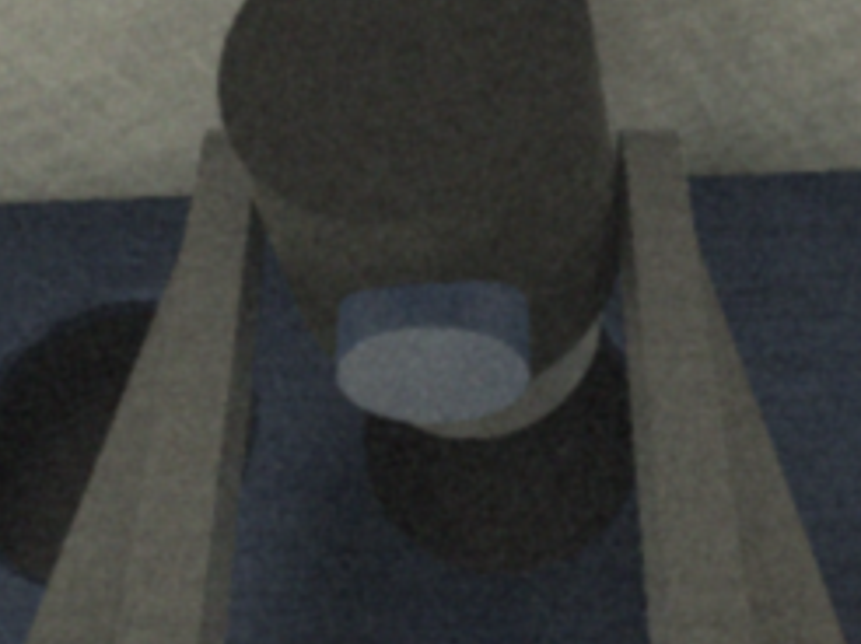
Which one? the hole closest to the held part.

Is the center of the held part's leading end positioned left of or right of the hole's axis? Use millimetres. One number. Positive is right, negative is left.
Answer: -0.9
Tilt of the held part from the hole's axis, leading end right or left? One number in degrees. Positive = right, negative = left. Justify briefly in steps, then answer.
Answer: Leading end at [479, 317]
30 mm back along its center line: [419, 104]
If it were straight, that would be at [454, 101]
The difference has a component of 34.5 px left
At about 14.01 px/mm, that's 34.5 / 14.01 = 2.5 mm
Its back end leans asin(2.5 / 30) = 5° that way, so its leading end points right
Answer: 5
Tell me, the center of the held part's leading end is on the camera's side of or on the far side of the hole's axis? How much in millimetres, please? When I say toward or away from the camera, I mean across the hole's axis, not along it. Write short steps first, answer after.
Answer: Leading end at [479, 317], hole at [501, 416]
Gap along the axis ≈ 5.7 mm
Pushed straight in, it lands at [483, 351]
Its miss has a component of 66.3 px away from the camera
Scale that way ≈ 11.88 px/mm
Offset = 66.3 / 11.88 = 5.6 mm
Answer: 5.6 mm to the far side
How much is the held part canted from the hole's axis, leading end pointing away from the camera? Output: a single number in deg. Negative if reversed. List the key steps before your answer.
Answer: If it were straight, the held part would be seen about 28° from end-on
It's seen about 29° from end-on
Its back end leans 29 - 28 = 1° away from the camera, so its leading end points towards the camera
Answer: -1
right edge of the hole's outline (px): [641, 397]
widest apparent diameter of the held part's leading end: 237 px
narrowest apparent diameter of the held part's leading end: 220 px
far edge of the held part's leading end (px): [468, 212]
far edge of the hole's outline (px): [485, 283]
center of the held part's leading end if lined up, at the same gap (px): [497, 382]
